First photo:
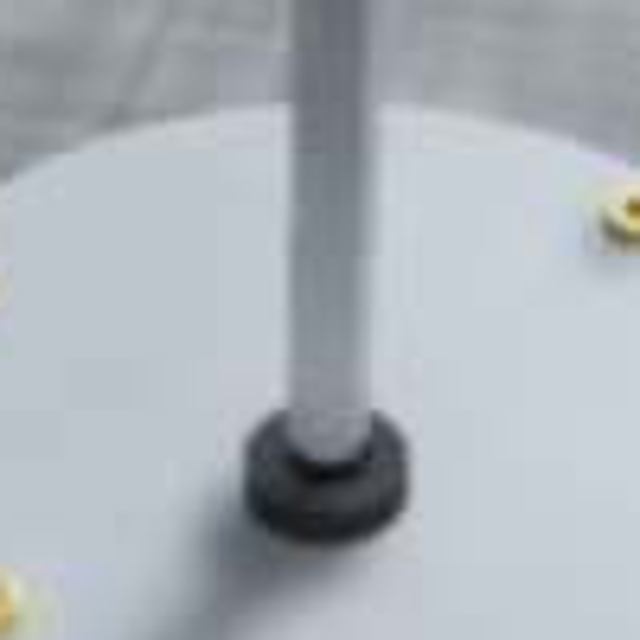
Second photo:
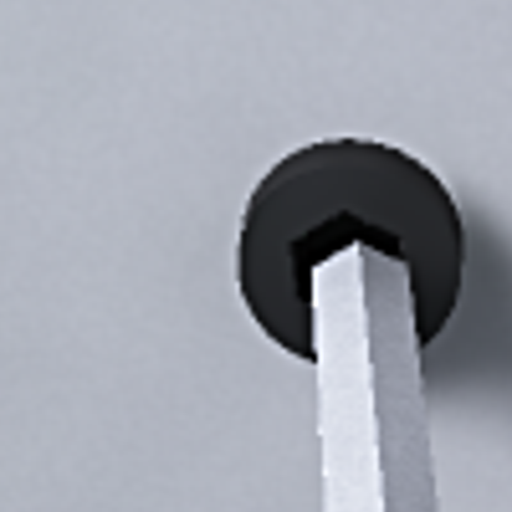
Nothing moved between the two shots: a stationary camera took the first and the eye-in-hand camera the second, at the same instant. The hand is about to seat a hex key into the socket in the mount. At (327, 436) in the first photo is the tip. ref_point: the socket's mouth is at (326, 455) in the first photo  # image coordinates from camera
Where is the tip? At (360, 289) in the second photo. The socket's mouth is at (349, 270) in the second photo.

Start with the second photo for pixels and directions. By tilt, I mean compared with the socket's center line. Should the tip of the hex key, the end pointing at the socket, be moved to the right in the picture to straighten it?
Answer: Yes

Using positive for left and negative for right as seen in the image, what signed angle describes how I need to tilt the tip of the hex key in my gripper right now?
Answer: -5°

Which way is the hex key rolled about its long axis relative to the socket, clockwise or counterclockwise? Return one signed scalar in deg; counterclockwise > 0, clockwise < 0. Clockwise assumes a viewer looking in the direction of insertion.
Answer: -3
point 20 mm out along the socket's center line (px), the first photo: (325, 268)
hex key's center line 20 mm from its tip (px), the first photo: (332, 262)
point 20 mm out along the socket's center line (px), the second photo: (328, 424)
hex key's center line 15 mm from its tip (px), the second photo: (370, 403)
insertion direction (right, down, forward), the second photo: [0.00, -0.56, 0.83]
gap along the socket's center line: 3 mm
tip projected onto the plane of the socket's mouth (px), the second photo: (362, 269)
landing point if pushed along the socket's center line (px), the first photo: (327, 462)

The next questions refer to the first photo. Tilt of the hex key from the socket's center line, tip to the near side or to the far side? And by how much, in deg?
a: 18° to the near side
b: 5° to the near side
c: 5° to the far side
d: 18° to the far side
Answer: c

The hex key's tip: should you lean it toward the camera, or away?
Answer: toward
